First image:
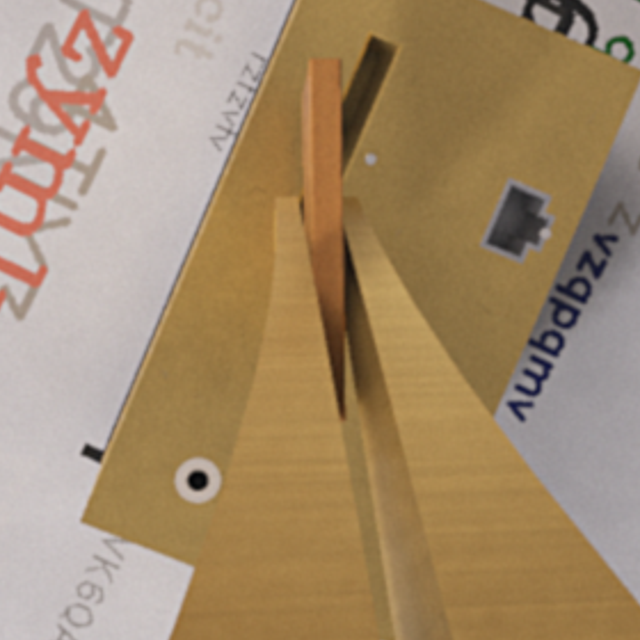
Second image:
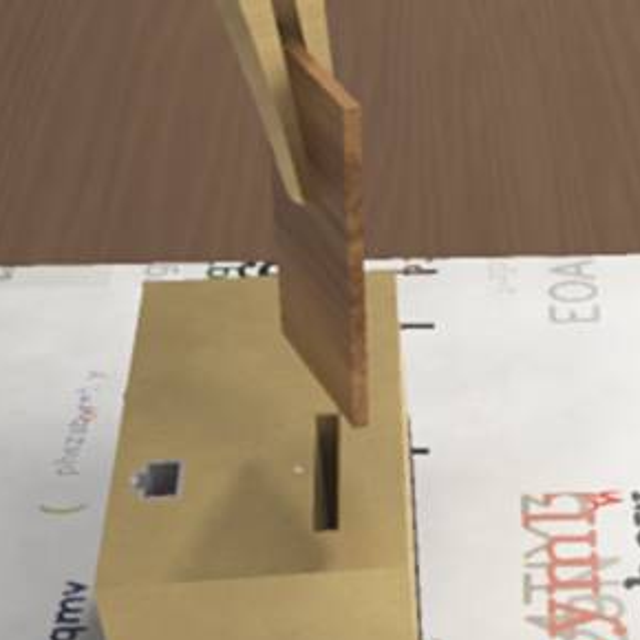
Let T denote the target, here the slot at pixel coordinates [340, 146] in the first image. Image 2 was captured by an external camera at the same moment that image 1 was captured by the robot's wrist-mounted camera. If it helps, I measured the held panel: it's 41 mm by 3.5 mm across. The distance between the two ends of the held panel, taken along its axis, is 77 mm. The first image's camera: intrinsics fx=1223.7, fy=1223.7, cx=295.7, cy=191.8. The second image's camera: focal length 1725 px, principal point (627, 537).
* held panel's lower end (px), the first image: (314, 214)
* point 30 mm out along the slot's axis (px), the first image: (356, 151)
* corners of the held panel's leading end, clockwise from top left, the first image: (302, 97), (322, 97), (325, 330), (305, 331)
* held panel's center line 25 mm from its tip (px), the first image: (317, 220)
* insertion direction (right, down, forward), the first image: [-0.05, -0.06, 1.00]
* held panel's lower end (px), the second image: (323, 378)
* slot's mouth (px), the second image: (325, 468)
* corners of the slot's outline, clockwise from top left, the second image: (314, 413), (338, 412), (338, 528), (312, 530)
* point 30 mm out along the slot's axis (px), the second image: (312, 359)
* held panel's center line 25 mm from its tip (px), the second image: (319, 285)
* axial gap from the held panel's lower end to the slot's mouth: 15.8 mm
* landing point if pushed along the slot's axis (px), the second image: (330, 434)
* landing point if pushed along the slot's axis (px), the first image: (308, 207)
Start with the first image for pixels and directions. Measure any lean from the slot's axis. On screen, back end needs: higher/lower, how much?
Lower, 3°
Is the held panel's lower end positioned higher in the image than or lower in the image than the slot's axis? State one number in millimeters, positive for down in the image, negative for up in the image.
11.5
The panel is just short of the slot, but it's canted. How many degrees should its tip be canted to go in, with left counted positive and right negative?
+3°
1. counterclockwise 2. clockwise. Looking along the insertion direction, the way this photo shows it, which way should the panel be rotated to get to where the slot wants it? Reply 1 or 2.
2
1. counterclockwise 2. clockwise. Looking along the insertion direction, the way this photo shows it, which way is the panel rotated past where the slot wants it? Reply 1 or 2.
1
